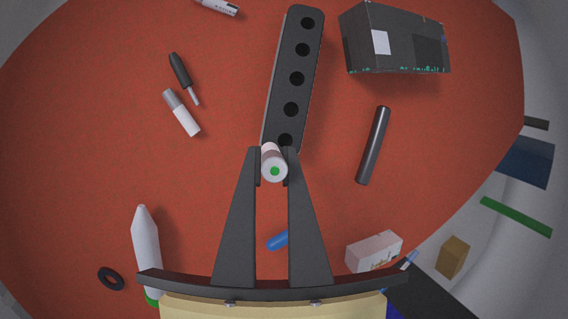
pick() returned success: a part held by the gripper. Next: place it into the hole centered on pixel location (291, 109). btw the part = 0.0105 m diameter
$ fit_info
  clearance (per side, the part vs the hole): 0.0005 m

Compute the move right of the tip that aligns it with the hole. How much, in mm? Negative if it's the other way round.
15
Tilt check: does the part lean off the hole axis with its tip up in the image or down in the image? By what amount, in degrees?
0°
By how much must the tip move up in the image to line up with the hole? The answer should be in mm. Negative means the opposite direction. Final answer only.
25
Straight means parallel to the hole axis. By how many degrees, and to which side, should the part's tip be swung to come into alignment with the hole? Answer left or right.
3 degrees, right
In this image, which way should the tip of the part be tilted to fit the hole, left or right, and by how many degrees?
Right, 3 degrees
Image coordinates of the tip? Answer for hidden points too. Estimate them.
(269, 150)
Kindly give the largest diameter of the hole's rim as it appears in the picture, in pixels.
15 px
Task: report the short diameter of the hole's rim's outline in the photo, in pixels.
15 px
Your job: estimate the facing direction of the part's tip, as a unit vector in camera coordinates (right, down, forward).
[-0.11, -0.21, 0.97]
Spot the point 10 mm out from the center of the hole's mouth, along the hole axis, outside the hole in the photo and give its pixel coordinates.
(292, 109)
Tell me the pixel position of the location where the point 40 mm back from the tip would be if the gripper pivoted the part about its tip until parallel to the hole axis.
(268, 168)
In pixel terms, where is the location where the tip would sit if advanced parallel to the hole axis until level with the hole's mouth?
(270, 143)
